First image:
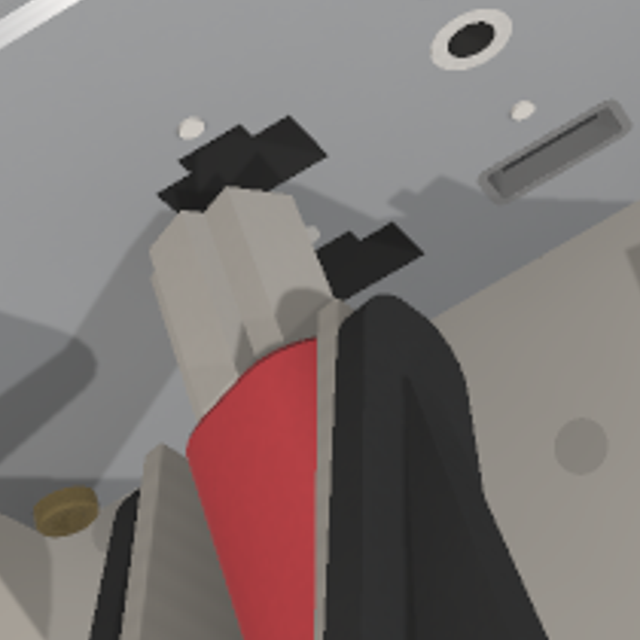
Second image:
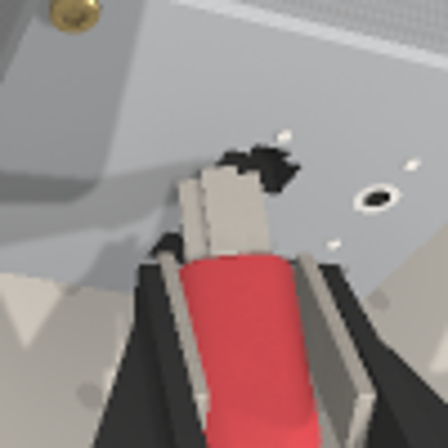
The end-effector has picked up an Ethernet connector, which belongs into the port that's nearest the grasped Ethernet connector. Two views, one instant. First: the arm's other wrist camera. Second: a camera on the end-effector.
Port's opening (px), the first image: [243, 174]
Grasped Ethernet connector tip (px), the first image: [219, 233]
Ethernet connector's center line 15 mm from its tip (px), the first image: [279, 398]
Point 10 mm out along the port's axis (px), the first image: [280, 278]
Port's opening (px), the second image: [253, 173]
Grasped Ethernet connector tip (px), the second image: [218, 188]
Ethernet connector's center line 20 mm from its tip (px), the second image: [234, 306]
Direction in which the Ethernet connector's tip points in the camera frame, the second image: [-0.02, -0.87, 0.50]
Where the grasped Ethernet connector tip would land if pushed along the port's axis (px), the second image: [216, 180]
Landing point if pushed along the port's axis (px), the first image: [214, 217]
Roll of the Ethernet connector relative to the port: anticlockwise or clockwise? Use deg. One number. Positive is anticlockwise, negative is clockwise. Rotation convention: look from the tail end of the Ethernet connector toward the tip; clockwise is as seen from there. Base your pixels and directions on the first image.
28
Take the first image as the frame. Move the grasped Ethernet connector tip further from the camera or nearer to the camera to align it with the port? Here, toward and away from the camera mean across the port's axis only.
Nearer
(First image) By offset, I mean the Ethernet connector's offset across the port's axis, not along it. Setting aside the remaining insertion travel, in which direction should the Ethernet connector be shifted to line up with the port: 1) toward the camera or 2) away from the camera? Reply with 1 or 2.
1
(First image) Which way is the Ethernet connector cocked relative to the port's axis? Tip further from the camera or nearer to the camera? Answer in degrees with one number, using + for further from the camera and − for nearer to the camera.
-2
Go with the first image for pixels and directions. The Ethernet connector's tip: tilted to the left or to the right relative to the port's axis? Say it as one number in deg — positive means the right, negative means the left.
-1
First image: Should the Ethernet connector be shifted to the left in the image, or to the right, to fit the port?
It should be shifted to the right.
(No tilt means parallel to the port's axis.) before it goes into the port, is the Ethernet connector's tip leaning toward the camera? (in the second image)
yes
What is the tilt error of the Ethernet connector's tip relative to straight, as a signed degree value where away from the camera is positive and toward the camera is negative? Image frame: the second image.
-2°
